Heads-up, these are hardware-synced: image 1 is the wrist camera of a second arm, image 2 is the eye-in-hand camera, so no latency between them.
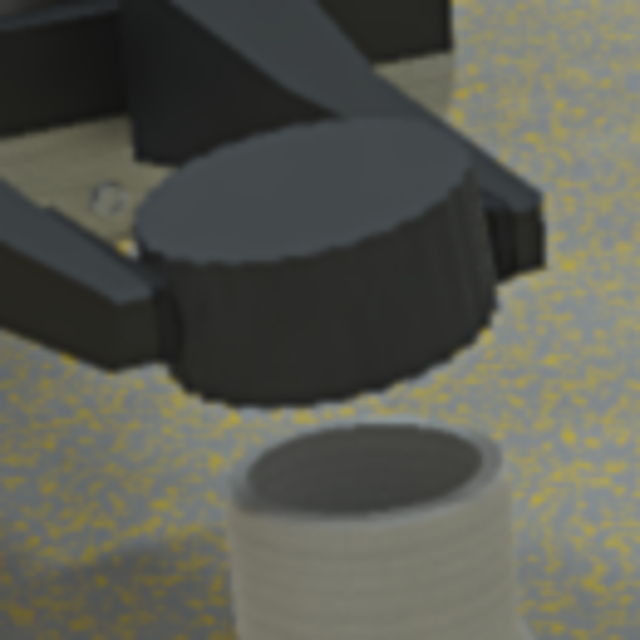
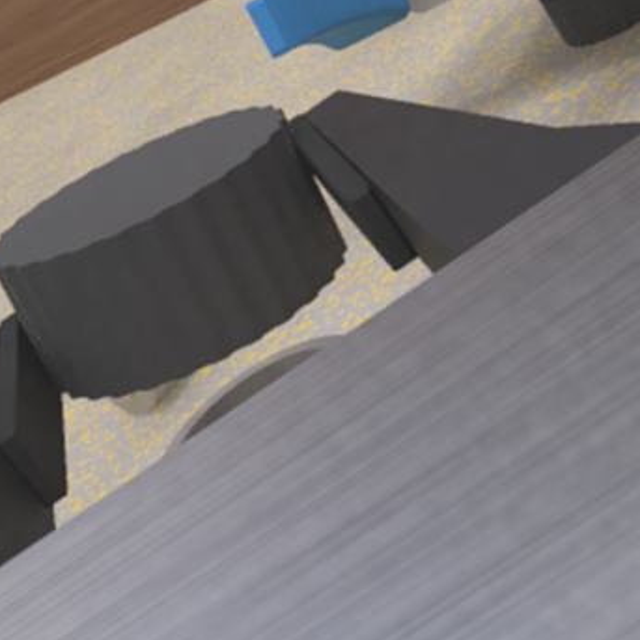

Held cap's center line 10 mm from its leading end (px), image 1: (310,232)
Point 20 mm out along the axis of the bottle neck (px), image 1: (347,267)
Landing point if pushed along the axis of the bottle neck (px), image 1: (344,467)
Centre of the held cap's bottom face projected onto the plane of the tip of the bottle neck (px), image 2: (275,414)
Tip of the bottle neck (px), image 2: (260,418)
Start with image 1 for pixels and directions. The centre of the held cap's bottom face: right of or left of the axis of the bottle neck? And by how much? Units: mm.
Left, 1.9 mm
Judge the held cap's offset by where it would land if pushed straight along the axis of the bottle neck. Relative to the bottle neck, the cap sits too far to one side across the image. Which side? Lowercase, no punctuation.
left
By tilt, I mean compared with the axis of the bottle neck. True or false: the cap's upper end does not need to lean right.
false
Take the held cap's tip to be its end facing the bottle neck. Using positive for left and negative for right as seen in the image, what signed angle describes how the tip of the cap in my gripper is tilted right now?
-7°
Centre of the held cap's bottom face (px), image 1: (331,329)
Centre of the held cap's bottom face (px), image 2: (198,310)
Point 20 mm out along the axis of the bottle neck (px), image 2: (150,269)
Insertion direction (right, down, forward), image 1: [0.02, 0.95, 0.30]
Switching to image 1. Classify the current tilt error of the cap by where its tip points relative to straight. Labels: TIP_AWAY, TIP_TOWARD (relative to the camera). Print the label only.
TIP_AWAY
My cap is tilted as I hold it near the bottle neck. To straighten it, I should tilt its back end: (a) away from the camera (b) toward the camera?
a
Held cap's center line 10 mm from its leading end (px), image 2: (154,224)
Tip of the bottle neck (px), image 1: (364,466)
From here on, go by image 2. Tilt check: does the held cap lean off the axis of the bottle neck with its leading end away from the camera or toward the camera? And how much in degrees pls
Toward, 1°
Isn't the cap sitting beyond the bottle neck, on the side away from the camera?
No
